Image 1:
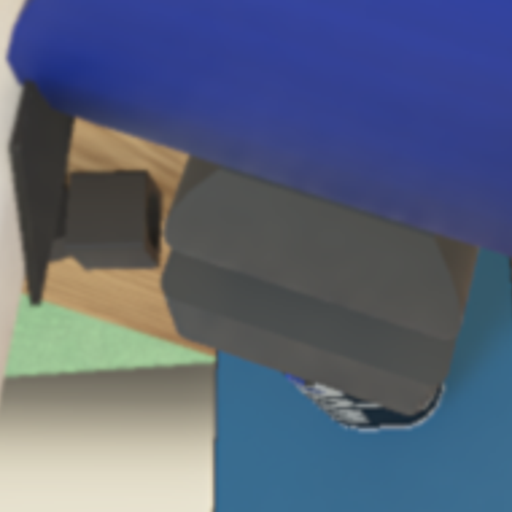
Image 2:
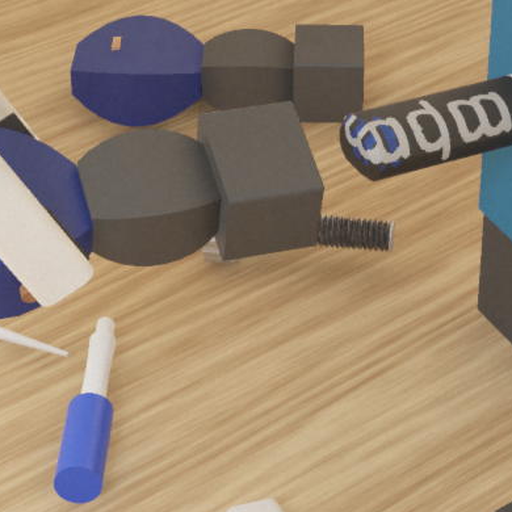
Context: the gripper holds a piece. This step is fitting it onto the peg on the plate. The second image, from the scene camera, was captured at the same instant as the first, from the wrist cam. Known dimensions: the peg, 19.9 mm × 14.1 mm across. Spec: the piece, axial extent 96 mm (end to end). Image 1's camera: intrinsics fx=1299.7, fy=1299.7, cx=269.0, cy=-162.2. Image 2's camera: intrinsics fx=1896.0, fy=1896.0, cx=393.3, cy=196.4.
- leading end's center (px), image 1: (322, 274)
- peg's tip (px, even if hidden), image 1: (340, 322)
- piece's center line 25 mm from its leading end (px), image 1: (332, 219)
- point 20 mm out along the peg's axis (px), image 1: (317, 290)
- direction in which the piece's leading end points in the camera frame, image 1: [0.00, 0.50, 0.86]
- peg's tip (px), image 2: (354, 149)
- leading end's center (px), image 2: (303, 173)
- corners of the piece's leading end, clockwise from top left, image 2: (291, 97), (325, 186), (315, 248), (283, 160)
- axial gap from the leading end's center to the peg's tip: 14 mm
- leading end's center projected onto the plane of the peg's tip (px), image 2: (354, 160)
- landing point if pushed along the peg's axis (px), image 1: (337, 297)
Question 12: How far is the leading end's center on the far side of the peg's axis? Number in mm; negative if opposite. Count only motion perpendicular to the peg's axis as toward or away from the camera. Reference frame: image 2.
2
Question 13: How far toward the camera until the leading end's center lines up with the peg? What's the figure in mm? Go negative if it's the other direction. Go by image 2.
2
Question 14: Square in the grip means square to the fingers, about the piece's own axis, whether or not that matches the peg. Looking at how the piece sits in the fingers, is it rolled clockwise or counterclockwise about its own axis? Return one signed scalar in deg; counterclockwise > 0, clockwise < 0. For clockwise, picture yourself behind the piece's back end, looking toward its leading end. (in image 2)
-18
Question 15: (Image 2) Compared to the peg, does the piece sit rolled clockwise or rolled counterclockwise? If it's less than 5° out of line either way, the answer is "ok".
clockwise
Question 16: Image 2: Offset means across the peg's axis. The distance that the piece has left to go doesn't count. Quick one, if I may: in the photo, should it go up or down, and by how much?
Up, 3 mm
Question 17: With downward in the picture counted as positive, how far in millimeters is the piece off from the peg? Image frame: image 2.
+3 mm
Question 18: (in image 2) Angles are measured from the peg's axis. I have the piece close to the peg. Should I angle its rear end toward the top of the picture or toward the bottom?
Bottom
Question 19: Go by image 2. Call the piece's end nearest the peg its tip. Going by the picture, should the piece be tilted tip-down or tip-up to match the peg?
tip-up
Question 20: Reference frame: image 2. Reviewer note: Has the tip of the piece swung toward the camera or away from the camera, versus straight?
The tip has swung 8° toward the camera.
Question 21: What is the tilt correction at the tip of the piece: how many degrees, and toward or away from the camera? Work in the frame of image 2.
8° away from the camera
